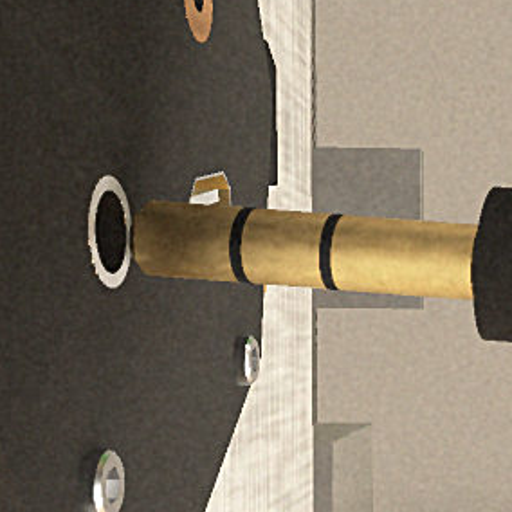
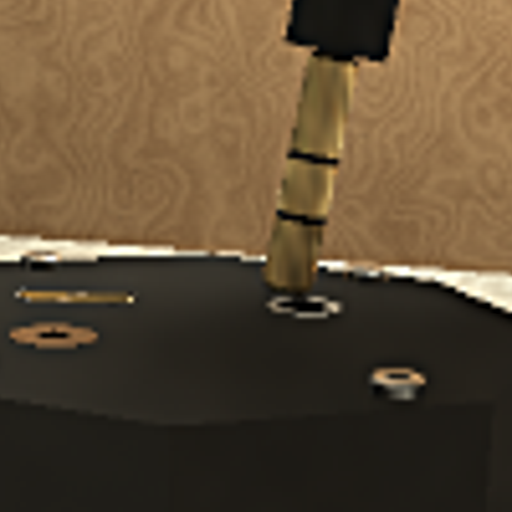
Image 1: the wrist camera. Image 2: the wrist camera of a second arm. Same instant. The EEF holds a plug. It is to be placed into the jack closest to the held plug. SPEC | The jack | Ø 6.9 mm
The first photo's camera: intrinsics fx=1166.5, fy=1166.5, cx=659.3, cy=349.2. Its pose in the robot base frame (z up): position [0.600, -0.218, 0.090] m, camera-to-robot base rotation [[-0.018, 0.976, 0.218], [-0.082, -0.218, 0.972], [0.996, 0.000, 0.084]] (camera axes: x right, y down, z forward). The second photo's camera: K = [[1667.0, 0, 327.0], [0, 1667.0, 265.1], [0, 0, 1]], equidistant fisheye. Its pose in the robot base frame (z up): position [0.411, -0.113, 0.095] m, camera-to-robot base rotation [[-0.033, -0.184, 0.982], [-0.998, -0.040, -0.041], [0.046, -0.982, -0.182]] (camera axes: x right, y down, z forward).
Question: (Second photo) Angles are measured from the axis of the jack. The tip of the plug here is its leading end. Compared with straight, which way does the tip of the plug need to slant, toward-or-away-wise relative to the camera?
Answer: Away from the camera
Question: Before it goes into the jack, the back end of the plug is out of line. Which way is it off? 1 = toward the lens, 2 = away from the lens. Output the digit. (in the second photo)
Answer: 2
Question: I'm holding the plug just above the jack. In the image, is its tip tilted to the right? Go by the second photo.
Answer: No
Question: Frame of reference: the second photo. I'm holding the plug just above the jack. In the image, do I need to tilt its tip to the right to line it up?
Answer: Yes
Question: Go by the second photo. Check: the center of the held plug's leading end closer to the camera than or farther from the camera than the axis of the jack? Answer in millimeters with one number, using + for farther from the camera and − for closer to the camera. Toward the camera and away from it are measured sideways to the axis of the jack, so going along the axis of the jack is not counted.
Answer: 0.7
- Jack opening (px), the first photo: (110, 232)
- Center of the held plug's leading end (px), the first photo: (142, 237)
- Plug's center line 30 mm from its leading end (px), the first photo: (490, 263)
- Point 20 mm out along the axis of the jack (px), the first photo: (357, 234)
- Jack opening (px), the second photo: (304, 306)
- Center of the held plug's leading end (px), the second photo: (285, 291)
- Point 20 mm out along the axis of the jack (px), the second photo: (311, 145)
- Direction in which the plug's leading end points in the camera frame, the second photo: [-0.20, 0.97, 0.13]
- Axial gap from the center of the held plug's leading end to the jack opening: 1.7 mm
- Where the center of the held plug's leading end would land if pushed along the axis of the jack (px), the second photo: (285, 304)
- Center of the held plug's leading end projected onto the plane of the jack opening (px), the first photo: (122, 237)
